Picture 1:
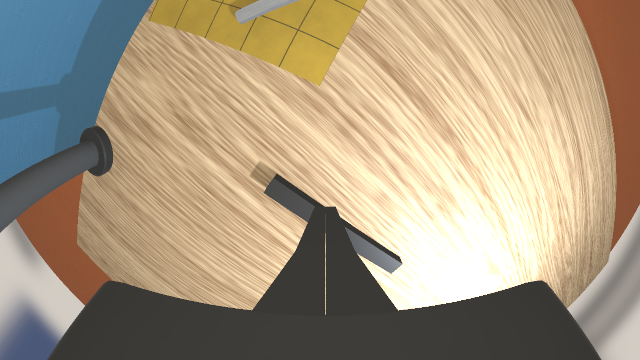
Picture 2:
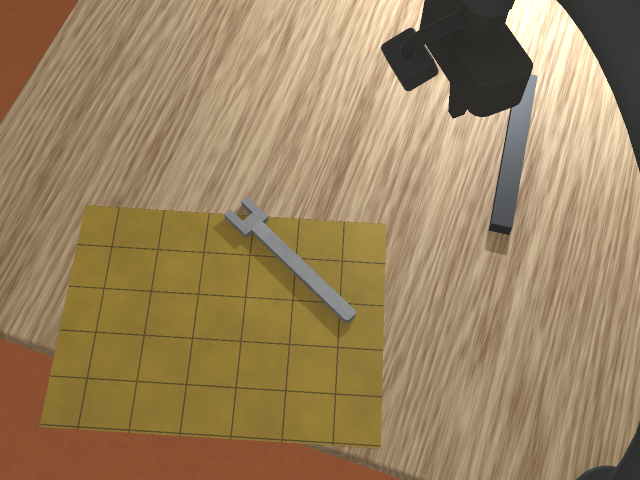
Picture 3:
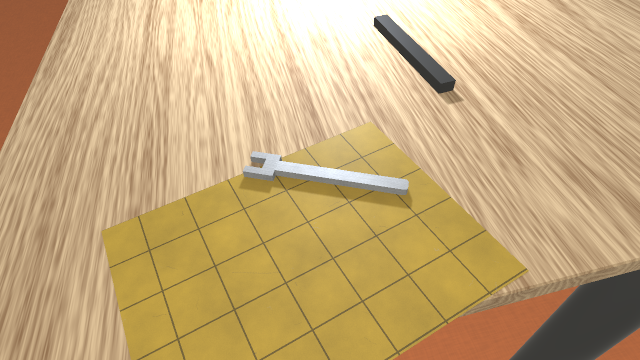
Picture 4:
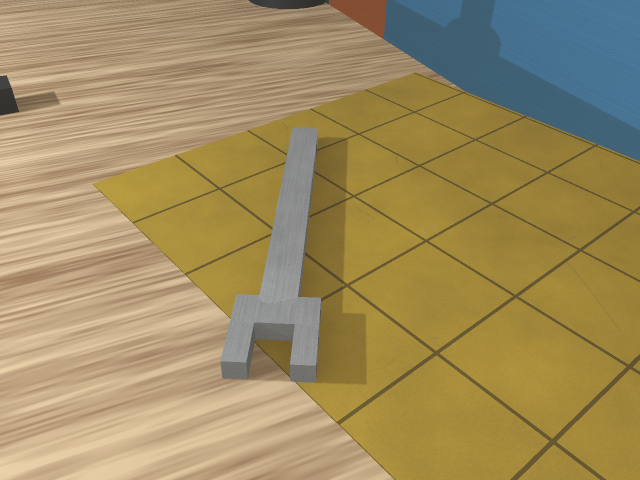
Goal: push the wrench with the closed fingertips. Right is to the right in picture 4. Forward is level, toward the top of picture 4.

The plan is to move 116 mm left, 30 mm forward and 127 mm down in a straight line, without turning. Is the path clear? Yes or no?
Yes
